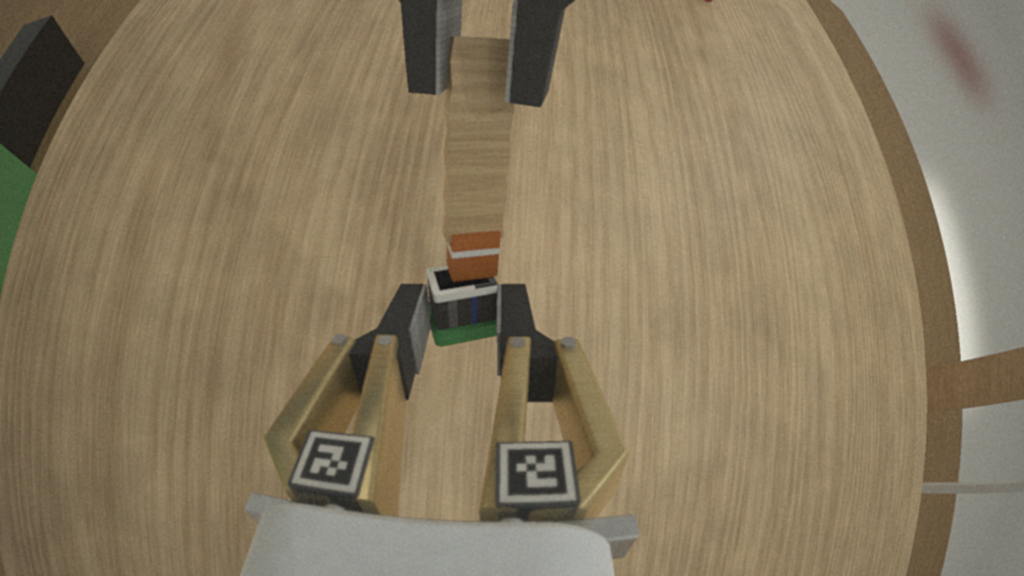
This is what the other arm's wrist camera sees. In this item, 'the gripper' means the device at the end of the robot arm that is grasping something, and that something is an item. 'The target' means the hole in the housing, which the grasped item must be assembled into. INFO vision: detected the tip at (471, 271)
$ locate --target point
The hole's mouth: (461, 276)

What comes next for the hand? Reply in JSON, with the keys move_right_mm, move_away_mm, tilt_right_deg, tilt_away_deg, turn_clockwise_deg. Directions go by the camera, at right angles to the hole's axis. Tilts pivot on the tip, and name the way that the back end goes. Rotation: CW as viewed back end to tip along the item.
{"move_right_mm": -4.0, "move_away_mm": -2.8, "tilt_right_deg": -3, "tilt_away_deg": -1, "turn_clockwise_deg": -1}
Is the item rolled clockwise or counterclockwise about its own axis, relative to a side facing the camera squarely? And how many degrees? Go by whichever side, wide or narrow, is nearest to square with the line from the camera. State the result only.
counterclockwise, 15.0°
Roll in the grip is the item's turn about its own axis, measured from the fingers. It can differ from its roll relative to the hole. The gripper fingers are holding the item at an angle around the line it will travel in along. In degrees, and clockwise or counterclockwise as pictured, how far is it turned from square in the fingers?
29.4 degrees, counterclockwise
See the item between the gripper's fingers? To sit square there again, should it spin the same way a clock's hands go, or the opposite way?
It should spin the same way as a clock's hands, by 29.4°.
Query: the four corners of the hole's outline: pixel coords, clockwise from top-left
(433, 271), (480, 263), (490, 282), (439, 291)
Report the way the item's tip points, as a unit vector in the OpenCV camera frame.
[-0.08, 0.83, 0.56]
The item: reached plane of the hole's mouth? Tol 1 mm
yes
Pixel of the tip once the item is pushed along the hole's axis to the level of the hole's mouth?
(471, 272)
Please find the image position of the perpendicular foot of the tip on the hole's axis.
(461, 275)
